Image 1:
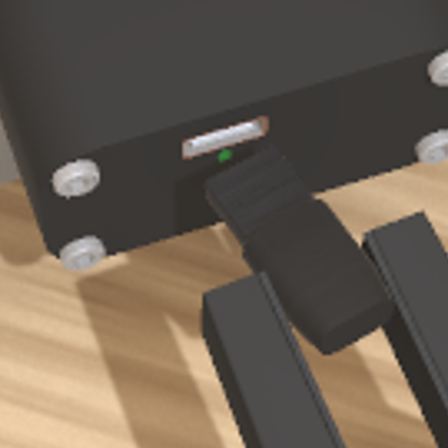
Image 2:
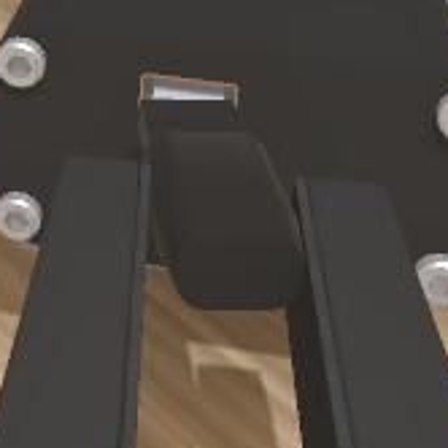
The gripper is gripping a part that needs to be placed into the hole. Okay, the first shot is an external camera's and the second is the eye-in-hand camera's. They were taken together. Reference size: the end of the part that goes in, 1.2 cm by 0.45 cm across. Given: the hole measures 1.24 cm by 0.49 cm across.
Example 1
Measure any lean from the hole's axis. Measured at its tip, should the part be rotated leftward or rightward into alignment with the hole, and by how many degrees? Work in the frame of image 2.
Rightward, 13°
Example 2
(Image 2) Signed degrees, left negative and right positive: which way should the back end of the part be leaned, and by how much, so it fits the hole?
-13°
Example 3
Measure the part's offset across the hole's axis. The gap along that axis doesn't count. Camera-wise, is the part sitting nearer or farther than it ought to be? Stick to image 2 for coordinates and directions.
nearer
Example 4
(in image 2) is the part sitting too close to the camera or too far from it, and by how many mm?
too close to the camera, 1.4 mm
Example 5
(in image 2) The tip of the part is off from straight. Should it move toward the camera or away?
toward
